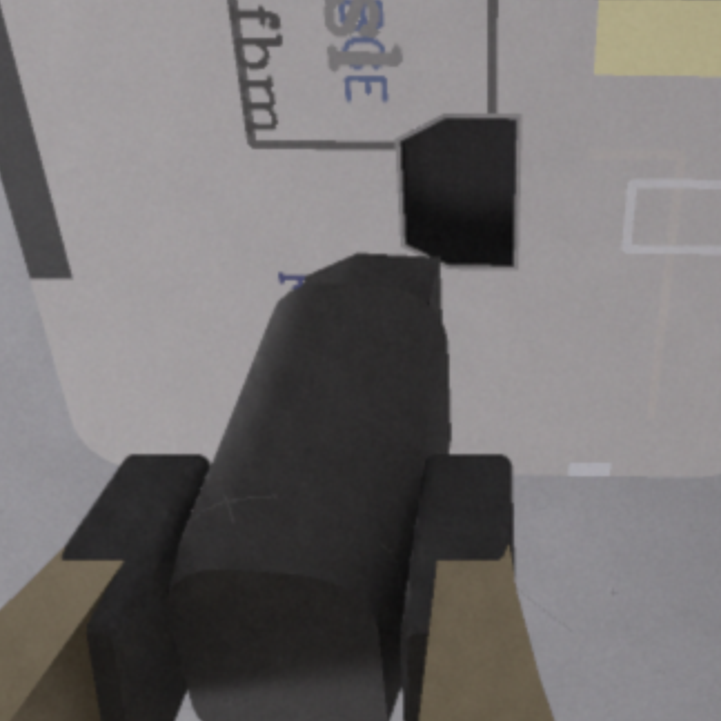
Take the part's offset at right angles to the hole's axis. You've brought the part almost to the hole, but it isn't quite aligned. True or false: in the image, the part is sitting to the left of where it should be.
True
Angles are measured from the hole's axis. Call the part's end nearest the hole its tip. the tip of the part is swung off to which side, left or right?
right
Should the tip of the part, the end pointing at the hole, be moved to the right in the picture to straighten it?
No
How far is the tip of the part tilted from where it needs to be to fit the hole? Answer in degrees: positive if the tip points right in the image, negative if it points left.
+5°
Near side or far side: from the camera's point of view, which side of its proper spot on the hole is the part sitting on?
Near side
